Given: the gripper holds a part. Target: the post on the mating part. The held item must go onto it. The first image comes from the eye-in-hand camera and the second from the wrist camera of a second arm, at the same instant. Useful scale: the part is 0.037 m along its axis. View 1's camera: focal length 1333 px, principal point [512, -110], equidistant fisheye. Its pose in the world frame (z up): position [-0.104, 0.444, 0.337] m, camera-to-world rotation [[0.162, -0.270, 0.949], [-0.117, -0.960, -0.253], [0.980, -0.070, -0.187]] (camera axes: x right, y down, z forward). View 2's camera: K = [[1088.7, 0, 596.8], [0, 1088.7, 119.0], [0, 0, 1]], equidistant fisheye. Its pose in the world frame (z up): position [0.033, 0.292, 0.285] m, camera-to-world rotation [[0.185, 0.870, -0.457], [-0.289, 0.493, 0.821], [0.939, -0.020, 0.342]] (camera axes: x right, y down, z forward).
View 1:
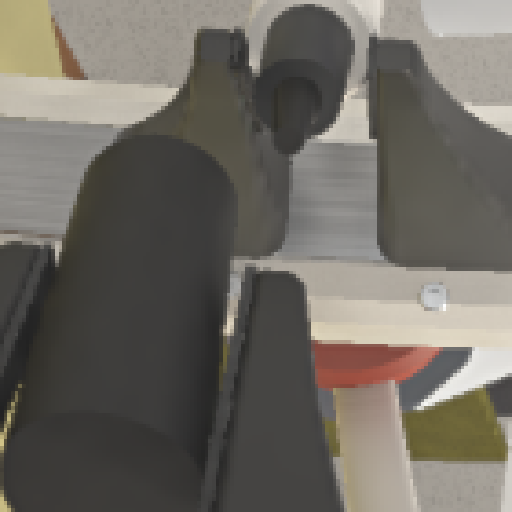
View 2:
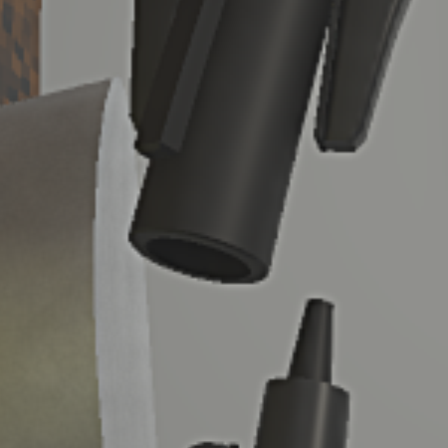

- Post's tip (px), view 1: [288, 140]
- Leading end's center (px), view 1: [159, 202]
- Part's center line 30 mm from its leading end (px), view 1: [114, 423]
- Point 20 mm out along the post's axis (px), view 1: [263, 253]
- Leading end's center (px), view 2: [197, 259]
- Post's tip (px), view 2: [320, 304]
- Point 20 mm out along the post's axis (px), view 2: [347, 133]
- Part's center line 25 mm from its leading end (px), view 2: [256, 39]
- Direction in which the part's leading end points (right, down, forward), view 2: [-0.10, 0.88, -0.46]
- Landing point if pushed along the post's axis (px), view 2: [196, 266]
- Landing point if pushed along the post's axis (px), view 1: [160, 198]

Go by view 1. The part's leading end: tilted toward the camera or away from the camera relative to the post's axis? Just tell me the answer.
Toward

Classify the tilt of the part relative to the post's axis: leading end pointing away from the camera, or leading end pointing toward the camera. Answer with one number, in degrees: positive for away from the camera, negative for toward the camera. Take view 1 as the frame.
-3

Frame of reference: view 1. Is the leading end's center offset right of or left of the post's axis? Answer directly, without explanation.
Left

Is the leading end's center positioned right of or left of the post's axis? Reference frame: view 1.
Left

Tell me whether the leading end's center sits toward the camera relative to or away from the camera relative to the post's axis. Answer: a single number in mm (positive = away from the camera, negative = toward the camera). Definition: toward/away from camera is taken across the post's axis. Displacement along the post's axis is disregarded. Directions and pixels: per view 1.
9.6

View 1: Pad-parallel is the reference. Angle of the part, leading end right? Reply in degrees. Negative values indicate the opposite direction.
-4

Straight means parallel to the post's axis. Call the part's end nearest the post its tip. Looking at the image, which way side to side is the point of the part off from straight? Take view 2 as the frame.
Left

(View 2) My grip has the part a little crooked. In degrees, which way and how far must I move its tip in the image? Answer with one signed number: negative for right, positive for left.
-2°

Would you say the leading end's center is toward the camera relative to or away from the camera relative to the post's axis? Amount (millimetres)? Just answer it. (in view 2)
Toward, 3.7 mm
